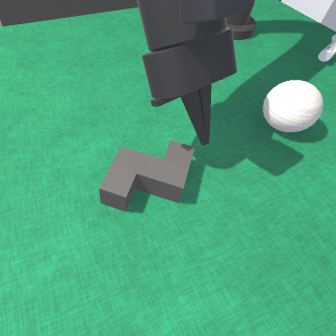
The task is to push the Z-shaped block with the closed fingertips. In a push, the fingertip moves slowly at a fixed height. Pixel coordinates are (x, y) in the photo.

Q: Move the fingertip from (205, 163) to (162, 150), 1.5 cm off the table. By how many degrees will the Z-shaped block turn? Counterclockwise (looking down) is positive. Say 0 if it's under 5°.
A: 34
